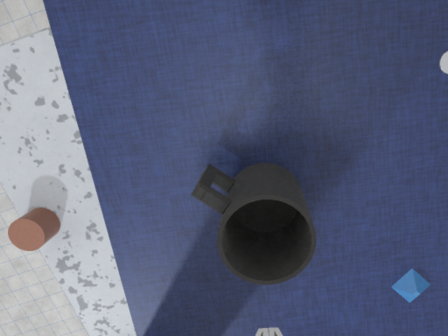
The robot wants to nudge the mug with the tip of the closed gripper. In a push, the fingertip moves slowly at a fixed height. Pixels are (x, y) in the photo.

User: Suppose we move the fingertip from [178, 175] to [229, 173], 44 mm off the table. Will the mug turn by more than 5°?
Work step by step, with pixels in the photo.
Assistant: In the photo, it goes mostly right.
The center of mass is at [259, 211].
The push's line passes above the center of mass.
Pushing right, above the center of mass, turns it clockwise.
Answer: Yes.
